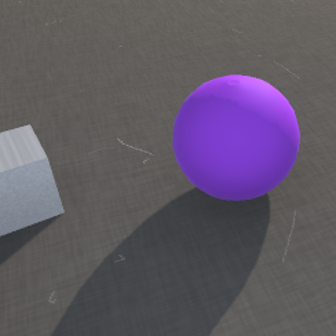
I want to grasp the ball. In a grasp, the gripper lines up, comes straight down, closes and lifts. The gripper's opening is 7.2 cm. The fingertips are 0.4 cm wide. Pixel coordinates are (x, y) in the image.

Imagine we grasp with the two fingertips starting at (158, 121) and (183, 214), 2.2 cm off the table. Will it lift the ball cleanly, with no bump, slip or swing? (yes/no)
no
